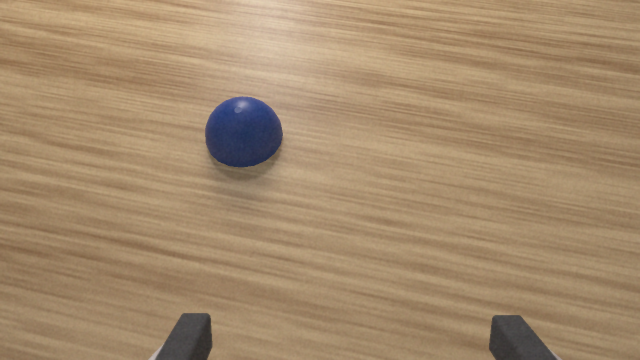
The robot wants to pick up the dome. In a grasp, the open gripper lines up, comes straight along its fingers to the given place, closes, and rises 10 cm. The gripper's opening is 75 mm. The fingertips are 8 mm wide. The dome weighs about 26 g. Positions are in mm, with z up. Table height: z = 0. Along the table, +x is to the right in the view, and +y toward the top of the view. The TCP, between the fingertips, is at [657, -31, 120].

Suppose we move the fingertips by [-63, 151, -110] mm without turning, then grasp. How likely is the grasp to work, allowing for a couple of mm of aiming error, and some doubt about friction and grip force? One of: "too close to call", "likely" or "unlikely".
too close to call

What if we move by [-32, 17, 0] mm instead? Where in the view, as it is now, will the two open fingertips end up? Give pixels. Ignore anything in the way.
[108, 269] and [365, 270]

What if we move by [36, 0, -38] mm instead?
[339, 353] and [554, 355]

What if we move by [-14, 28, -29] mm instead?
[202, 267] and [407, 268]

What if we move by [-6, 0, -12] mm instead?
[202, 339] and [456, 340]
